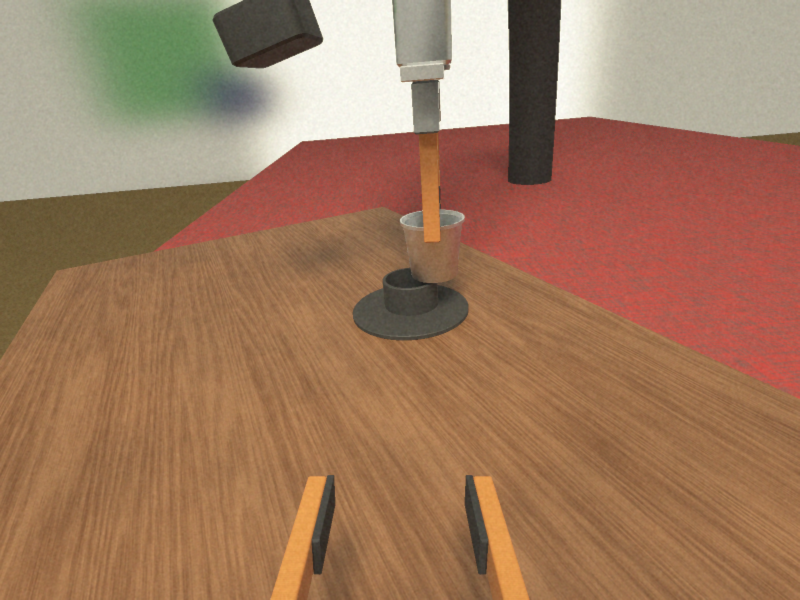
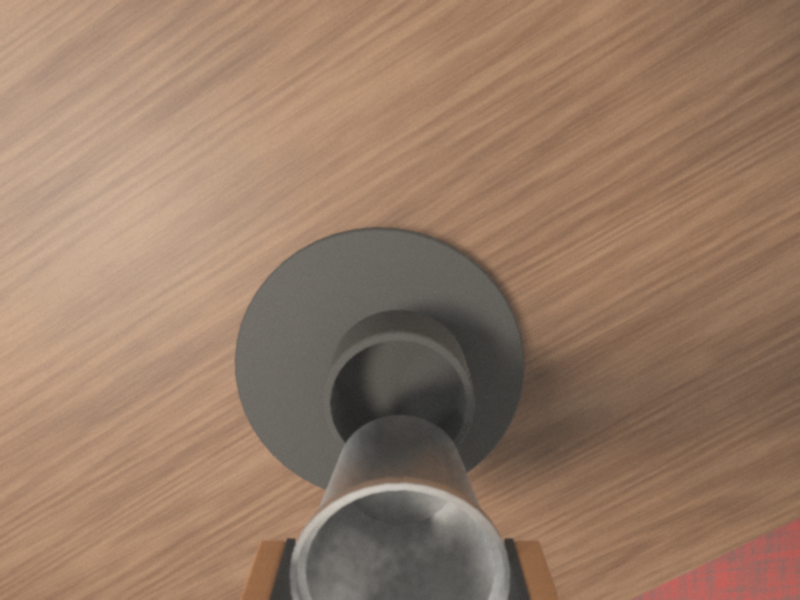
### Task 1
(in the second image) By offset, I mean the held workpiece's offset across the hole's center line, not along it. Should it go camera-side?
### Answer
Yes.
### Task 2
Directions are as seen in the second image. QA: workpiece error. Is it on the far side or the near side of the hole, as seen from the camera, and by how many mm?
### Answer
Far side, 16 mm
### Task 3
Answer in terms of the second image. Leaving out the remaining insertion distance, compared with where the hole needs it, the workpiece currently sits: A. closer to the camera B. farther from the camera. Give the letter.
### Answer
B
